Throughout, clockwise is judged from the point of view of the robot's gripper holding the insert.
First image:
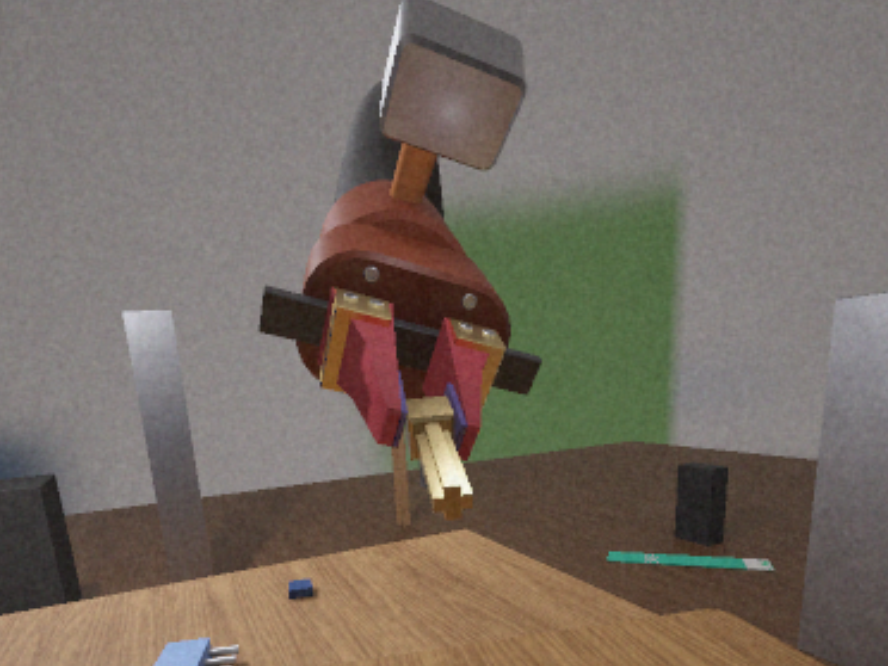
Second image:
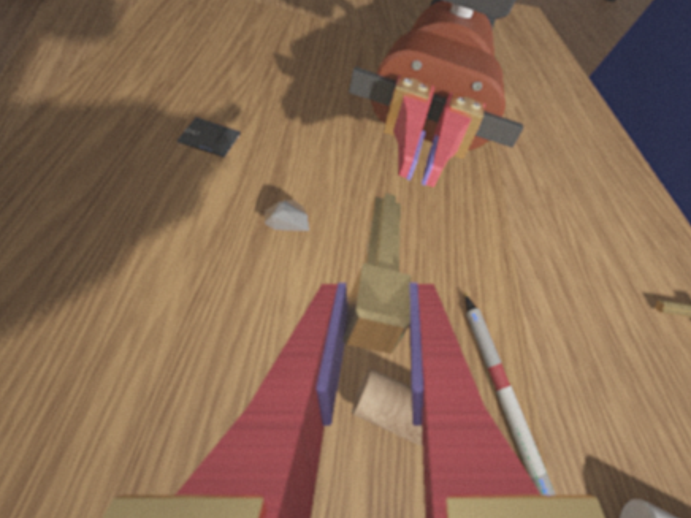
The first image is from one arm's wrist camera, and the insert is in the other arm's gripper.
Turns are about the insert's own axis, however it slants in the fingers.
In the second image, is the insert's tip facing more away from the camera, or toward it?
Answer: Away
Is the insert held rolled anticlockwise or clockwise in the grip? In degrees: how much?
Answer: Clockwise, 19.4°
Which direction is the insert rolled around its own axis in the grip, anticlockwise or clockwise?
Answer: Clockwise
